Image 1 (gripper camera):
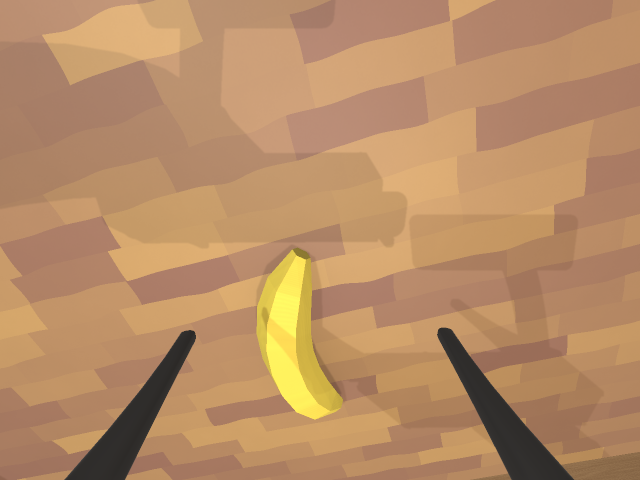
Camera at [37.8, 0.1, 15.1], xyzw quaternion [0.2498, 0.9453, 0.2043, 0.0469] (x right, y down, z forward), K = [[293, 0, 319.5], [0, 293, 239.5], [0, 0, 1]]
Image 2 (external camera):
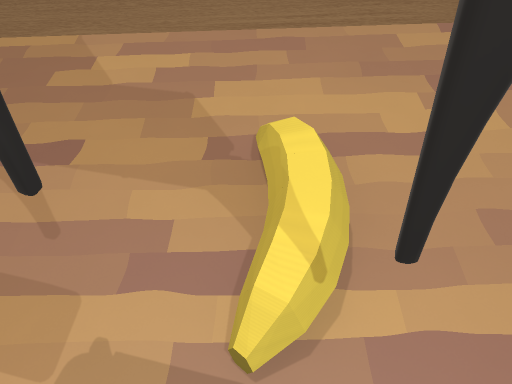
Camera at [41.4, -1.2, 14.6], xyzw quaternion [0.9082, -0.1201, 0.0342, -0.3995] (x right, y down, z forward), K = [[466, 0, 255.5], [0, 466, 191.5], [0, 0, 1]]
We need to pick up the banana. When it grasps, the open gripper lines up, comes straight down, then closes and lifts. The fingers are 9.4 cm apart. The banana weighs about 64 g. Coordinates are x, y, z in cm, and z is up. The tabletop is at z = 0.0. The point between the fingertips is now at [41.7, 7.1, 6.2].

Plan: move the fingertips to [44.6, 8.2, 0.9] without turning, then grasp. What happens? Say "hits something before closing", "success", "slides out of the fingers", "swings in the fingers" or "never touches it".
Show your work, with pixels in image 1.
Open fingertips: [203, 302] and [364, 300]
Their height above the table: 0.9 cm
Way in: clear.
The fingers overlap it by 1.8 cm from their tips.
Width at the pads: 3.0 cm
Once gripped, the pads press on it head-on.
Weight: about 64 g
Center of mass: [295, 351], 3.5 cm horizontally from the middle of where it's gripped
The pads can hold that.
Answer: success

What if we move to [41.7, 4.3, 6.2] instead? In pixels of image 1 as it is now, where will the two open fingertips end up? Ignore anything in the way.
[145, 282] and [411, 280]

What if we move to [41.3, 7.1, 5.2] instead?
[213, 315] and [438, 313]

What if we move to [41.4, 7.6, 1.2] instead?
[241, 274] and [412, 272]

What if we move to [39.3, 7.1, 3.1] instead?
[261, 268] and [461, 266]

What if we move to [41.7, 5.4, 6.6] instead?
[162, 311] and [426, 308]

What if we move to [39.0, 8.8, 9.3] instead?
[270, 411] and [585, 407]

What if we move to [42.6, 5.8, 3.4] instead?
[186, 280] and [389, 279]

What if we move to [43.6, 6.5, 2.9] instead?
[183, 294] and [373, 292]
